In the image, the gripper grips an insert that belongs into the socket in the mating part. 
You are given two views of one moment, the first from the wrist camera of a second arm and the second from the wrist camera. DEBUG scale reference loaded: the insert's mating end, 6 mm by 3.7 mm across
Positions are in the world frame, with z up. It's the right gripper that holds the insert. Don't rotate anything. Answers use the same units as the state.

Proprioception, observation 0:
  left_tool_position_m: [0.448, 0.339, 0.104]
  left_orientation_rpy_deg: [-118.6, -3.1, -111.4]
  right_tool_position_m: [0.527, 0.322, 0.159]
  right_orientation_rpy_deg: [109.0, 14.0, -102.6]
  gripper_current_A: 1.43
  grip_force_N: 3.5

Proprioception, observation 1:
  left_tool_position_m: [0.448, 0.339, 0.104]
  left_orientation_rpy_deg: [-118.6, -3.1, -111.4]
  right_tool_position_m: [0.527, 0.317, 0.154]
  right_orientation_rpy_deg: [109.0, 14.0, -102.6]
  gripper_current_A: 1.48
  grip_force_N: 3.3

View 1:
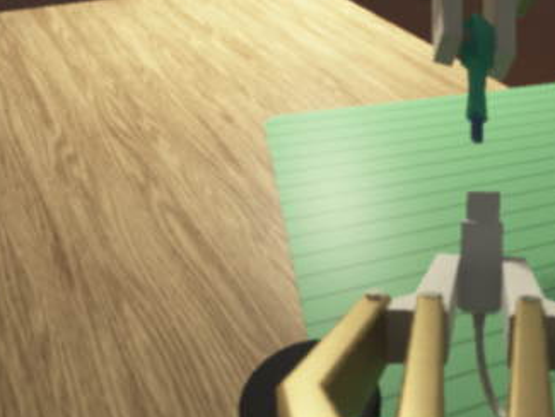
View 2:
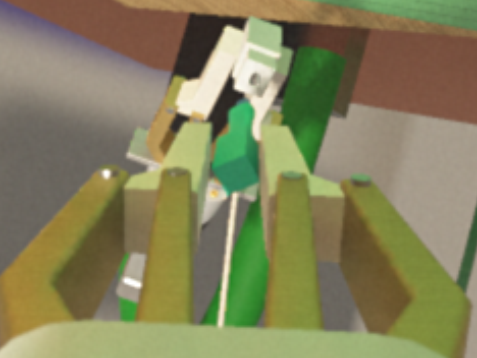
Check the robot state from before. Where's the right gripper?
[0.527, 0.317, 0.154]
